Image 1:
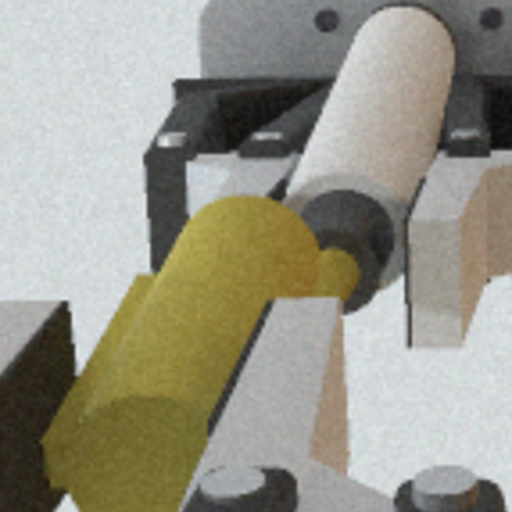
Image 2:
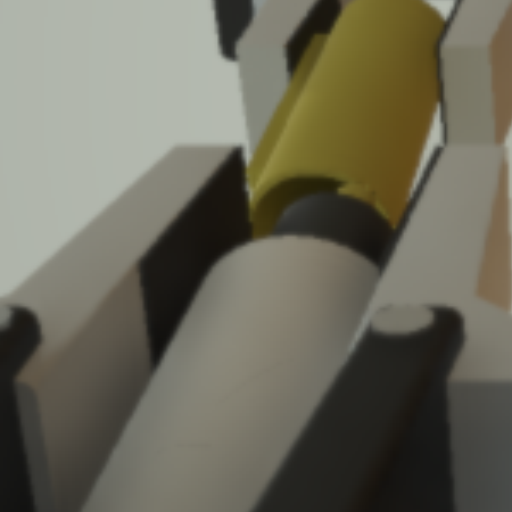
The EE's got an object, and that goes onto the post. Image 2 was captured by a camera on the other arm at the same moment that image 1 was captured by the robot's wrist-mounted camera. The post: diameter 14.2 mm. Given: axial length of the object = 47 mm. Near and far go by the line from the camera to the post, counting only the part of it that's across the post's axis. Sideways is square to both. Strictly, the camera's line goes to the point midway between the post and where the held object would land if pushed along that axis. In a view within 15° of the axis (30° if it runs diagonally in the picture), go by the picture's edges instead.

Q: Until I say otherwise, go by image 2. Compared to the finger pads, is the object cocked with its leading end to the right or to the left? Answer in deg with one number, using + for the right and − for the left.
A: 0
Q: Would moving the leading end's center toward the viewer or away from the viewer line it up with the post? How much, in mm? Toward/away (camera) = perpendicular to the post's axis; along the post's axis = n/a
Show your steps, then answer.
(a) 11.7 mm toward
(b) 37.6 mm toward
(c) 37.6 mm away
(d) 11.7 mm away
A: Image 2: leading end at (319, 231), post at (355, 200)
Image 1: leading end at (249, 259), post at (324, 300)
Let g be the gap along the axis, d the offset away from image 2's camera, and s the offset to the right in image 2
s ≈ -2.4 mm
In image 2 it looks -4.7 mm out along the axis: 0.56 g - 0.83 d - 0.01 s = -4.7
In image 1 it looks -10.0 mm across the axis (right is positive): -0.71 d + 0.71 s = -10.0
Solving: g = 8.9 mm, d = 11.7 mm
Answer: a
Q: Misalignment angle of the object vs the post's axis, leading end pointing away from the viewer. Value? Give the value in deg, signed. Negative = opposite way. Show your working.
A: Leading end at (319, 231)
30 mm back along its center line: (370, 103)
If it were straight, that would be at (372, 109)
The difference has a component of 5.3 px toward the viewer
At about 6.4 px/mm, that's 5.3 / 6.4 = 0.8 mm
Its back end leans asin(0.8 / 30) = 2° that way, so its leading end points away from the viewer
Answer: +2
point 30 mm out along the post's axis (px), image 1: (287, 414)
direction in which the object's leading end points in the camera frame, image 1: [0.00, -0.40, 0.92]
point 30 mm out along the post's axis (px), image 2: (406, 75)
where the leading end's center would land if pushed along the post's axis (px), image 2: (300, 274)
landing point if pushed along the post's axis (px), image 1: (262, 231)
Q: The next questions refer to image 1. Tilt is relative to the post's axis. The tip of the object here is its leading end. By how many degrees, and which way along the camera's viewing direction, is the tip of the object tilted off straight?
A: 2° toward the camera
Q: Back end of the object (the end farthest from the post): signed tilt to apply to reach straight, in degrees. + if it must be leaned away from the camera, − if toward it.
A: -2°
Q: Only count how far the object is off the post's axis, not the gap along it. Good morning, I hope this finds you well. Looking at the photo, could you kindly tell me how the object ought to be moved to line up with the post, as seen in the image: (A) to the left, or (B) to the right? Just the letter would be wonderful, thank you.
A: B
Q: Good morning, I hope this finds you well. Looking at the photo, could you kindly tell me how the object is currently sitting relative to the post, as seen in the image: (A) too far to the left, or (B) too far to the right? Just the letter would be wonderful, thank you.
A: A
